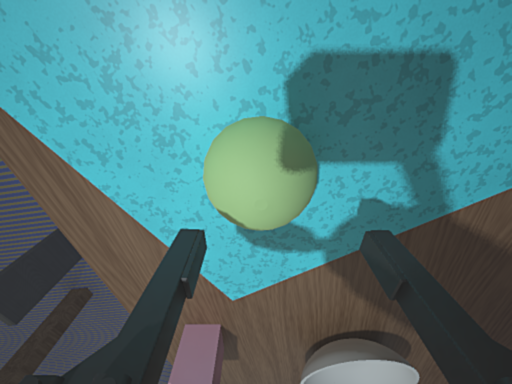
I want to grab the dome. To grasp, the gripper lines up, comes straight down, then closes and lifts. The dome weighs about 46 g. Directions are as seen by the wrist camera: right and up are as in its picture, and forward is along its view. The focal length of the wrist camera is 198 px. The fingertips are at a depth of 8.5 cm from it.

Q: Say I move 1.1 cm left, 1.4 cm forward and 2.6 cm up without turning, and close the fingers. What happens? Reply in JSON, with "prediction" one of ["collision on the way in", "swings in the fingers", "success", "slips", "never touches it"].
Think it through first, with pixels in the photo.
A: Open fingertips: (192, 180) and (325, 181)
Their height above the table: 2.0 cm
Way in: clear.
The fingers overlap it by 1.3 cm from their tips.
They meet a corner or a slope.
That's too steep for friction to hold.
Answer: {"prediction": "slips"}
